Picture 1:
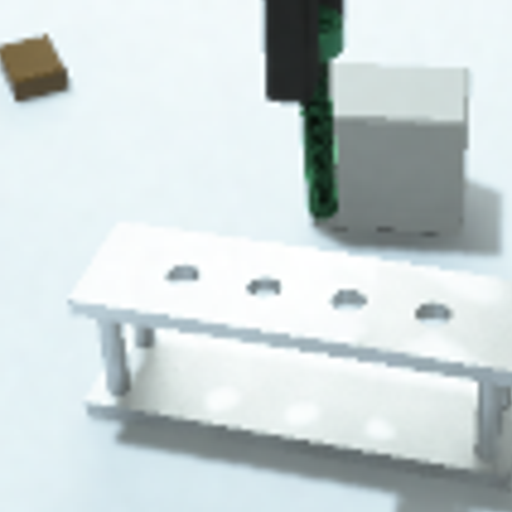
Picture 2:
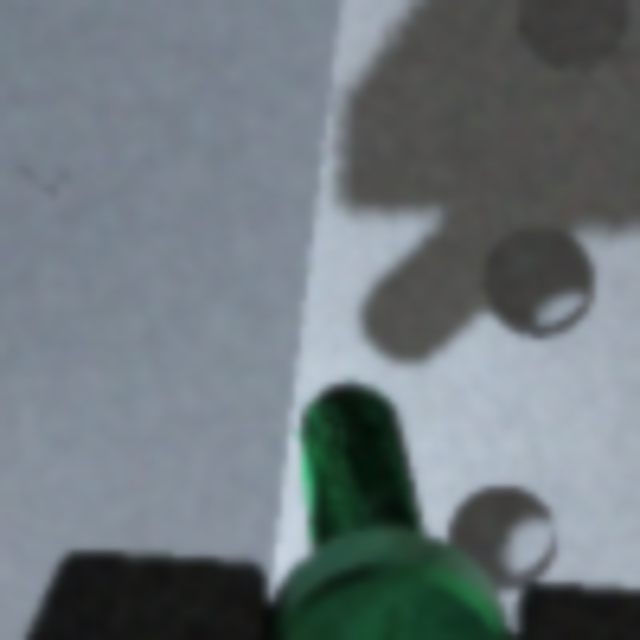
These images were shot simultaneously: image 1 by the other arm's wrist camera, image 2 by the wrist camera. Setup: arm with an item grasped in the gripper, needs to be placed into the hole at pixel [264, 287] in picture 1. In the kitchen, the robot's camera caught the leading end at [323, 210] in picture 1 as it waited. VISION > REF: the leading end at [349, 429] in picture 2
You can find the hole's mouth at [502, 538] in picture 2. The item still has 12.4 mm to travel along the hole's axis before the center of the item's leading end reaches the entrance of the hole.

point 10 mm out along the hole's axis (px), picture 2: [504, 586]
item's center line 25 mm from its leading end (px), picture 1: [316, 103]
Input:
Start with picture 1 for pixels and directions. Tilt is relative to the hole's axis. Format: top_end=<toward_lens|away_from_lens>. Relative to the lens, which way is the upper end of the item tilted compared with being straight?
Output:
top_end=toward_lens
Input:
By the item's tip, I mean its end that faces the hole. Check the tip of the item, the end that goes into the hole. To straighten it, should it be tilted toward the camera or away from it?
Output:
Toward the camera
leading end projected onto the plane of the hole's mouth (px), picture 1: [324, 262]
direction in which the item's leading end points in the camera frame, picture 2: [-0.04, -0.42, 0.91]
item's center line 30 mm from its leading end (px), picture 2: [376, 594]
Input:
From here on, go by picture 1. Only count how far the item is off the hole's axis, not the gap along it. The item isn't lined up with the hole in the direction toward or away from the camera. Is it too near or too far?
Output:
Too far
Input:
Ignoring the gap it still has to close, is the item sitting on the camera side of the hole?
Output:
No
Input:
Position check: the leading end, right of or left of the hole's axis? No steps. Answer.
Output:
right
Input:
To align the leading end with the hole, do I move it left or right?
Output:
left
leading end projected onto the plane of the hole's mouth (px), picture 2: [356, 380]
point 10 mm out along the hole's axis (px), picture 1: [262, 245]
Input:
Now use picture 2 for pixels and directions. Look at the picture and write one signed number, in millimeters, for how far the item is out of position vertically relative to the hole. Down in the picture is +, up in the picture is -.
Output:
-10 mm
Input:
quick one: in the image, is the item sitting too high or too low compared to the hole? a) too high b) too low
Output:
a
